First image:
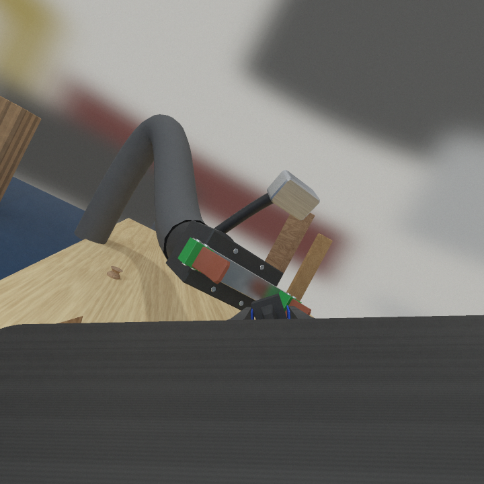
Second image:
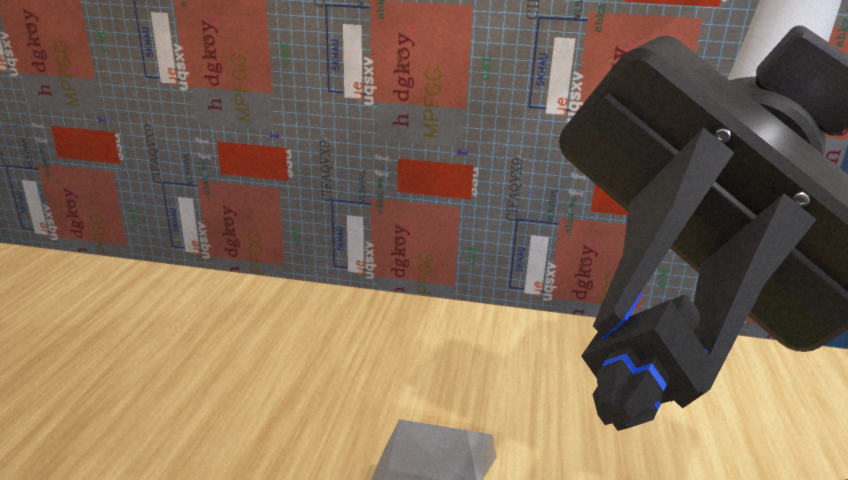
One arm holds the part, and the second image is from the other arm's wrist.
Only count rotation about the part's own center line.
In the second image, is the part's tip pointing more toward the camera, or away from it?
toward

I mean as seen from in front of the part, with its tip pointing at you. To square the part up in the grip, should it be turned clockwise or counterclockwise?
counterclockwise
